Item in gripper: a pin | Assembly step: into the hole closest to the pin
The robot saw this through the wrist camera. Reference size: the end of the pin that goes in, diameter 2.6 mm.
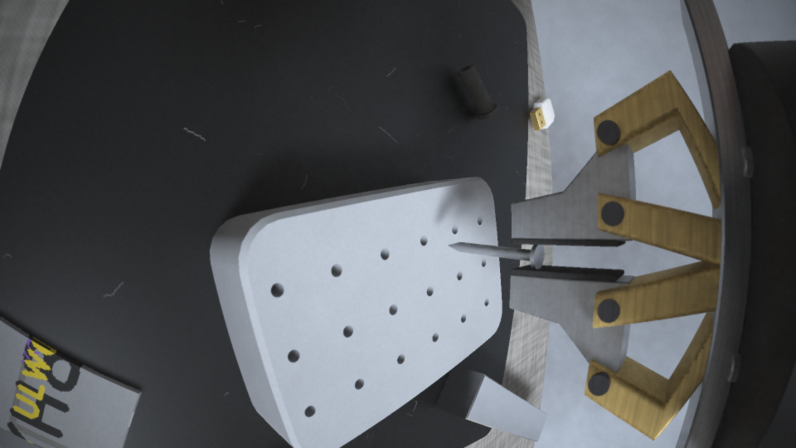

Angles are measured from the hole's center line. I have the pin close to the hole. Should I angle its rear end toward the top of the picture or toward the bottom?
Top
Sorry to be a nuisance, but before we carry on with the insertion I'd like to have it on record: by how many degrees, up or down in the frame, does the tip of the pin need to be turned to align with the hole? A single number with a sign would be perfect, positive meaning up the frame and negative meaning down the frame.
-3.3°
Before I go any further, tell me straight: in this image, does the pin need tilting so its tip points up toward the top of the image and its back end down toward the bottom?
No
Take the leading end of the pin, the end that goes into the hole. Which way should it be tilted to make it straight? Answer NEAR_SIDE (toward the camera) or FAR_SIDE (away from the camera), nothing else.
NEAR_SIDE
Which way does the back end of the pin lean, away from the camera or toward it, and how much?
Toward the camera, 2.4 degrees.
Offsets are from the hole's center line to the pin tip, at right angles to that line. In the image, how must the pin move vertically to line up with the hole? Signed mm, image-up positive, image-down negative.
+1.0 mm
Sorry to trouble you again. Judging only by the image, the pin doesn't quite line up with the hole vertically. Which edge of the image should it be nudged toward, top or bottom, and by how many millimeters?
Top, 1.0 mm
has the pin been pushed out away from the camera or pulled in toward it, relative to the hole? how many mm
pushed out away from the camera, 1.4 mm
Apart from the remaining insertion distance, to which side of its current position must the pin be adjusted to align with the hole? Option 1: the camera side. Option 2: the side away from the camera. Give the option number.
1
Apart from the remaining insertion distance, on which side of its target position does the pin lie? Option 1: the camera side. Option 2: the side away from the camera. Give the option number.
2
